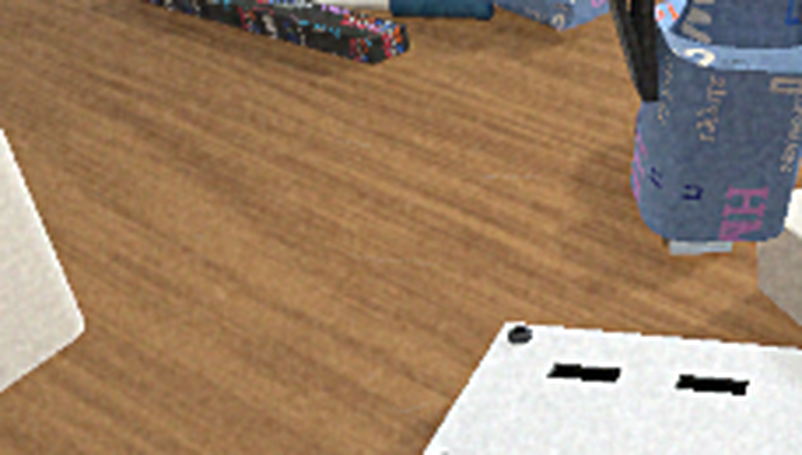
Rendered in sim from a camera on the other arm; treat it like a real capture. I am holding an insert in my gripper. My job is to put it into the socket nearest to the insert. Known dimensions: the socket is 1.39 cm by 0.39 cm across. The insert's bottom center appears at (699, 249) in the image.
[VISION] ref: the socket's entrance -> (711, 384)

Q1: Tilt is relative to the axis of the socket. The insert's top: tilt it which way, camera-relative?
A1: Away from the camera.

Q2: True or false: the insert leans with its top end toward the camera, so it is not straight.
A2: True

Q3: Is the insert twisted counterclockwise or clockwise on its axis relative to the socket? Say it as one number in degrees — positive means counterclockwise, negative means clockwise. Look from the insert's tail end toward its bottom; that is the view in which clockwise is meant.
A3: 27

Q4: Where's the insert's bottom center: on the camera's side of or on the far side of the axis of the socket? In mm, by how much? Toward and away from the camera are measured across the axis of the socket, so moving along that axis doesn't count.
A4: 5 mm to the far side

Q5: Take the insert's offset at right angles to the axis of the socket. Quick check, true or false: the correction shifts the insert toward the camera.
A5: True

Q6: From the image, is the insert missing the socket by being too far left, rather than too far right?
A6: Yes

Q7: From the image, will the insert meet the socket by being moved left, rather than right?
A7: No

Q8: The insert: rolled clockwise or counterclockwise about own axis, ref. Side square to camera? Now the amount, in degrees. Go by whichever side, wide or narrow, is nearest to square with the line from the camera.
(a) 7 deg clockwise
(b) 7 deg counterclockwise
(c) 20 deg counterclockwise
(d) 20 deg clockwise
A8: c

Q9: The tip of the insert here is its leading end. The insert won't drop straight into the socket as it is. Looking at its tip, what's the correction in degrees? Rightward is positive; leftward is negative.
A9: +11°

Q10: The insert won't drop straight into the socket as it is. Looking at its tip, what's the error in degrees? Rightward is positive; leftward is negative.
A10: -11°
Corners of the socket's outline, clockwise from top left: (681, 375), (746, 381), (742, 393), (677, 387)
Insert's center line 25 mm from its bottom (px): (719, 141)
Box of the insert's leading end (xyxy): [668, 245, 729, 253]
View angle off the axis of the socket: 51 deg
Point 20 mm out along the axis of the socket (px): (708, 307)
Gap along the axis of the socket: 30 mm
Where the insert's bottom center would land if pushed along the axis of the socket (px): (705, 369)
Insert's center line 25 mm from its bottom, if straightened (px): (693, 136)
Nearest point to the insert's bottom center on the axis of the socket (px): (706, 263)
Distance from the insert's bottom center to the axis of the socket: 6 mm
